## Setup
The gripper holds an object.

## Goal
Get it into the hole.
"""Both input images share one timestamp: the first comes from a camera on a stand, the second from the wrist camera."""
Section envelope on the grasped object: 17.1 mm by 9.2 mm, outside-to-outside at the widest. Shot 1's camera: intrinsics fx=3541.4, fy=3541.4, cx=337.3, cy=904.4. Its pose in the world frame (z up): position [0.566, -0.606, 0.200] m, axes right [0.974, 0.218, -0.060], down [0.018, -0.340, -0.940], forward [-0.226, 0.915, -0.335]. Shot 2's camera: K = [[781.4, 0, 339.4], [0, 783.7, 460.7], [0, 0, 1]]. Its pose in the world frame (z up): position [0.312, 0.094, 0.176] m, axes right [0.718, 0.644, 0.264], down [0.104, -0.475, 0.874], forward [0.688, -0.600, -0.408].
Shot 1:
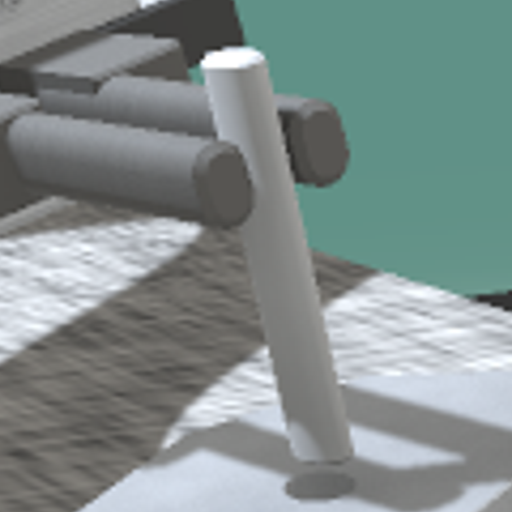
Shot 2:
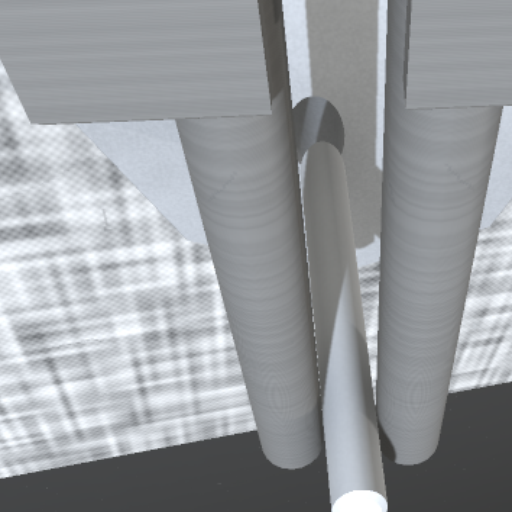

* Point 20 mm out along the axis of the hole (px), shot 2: x=317, y=212
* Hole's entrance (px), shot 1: x=319, y=486
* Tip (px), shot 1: x=324, y=456
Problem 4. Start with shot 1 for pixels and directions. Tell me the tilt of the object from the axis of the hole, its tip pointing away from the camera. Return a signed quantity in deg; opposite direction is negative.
-2
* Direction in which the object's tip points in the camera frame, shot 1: [0.22, 0.89, 0.40]
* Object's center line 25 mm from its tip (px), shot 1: x=294, y=328
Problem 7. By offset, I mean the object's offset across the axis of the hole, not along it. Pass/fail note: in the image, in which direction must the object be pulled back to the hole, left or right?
Left
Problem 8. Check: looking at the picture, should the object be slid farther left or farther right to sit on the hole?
Farther left
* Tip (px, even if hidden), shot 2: x=322, y=171
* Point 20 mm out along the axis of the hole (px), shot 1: x=290, y=387
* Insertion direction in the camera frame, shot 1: [0.26, 0.86, 0.44]
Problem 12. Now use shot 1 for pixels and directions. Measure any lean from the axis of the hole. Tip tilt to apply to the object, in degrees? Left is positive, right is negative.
-3°
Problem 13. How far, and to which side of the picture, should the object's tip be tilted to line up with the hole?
3° to the right
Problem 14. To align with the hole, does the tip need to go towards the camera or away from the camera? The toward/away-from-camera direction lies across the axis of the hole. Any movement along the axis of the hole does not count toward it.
Away
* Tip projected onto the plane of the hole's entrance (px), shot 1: x=332, y=487
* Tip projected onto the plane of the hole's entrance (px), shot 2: x=322, y=148
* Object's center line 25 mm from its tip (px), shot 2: x=333, y=268
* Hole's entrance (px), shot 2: x=316, y=136
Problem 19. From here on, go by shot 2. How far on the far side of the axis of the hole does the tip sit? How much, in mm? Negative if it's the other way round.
3.3
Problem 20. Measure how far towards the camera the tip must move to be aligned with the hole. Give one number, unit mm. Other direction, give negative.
3.3
